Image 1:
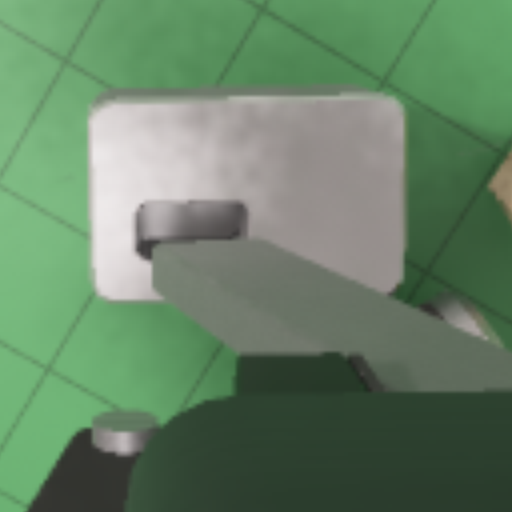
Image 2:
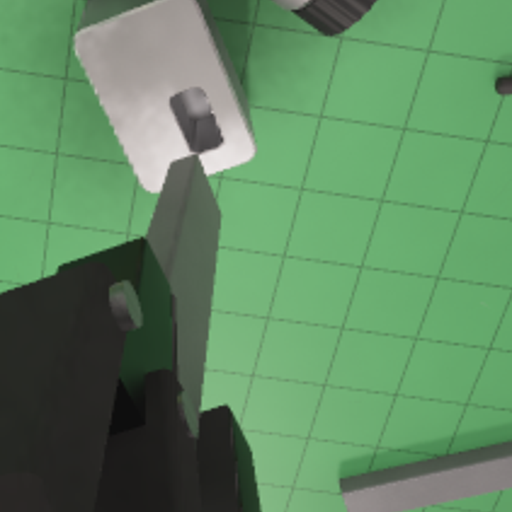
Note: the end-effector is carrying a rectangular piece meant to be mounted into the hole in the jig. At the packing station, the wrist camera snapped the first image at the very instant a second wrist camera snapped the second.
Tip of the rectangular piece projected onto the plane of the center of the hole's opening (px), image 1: (192, 225)
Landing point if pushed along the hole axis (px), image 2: (193, 123)

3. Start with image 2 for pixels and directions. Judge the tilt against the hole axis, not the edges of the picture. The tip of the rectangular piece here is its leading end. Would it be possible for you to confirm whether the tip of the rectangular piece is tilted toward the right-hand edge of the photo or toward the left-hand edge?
It is tilted toward the right-hand edge.
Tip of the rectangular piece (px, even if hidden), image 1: (208, 265)
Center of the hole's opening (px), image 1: (192, 231)

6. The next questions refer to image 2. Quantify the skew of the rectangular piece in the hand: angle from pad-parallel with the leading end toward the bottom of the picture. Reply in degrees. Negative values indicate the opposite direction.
+12
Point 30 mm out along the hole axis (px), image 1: (206, 265)
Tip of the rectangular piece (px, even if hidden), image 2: (195, 189)
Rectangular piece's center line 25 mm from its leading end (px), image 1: (266, 298)
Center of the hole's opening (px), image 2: (196, 121)
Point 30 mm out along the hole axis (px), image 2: (199, 176)

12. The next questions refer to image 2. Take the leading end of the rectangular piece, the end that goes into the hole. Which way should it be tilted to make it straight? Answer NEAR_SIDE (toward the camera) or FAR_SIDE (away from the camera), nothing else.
NEAR_SIDE

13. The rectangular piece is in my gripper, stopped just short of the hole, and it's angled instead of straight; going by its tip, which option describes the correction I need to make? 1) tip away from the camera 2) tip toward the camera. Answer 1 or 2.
2
